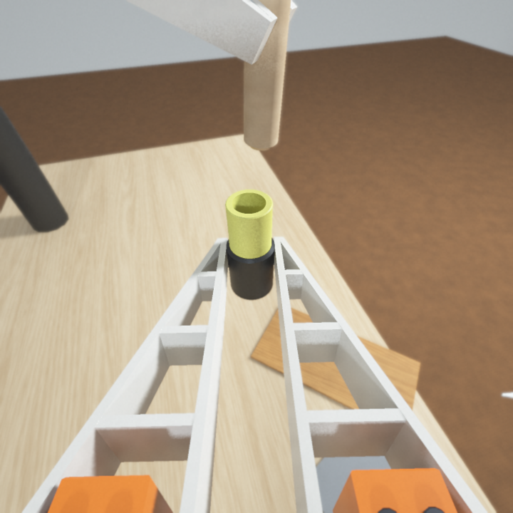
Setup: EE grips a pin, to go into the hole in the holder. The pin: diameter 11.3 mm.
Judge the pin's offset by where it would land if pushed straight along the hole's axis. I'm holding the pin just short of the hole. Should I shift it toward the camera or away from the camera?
I should shift it toward the camera.
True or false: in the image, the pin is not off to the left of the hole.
True
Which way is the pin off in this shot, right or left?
It's off to the right.
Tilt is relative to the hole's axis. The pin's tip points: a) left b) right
a
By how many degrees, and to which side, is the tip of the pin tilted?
3° to the left
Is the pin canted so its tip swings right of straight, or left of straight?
Left
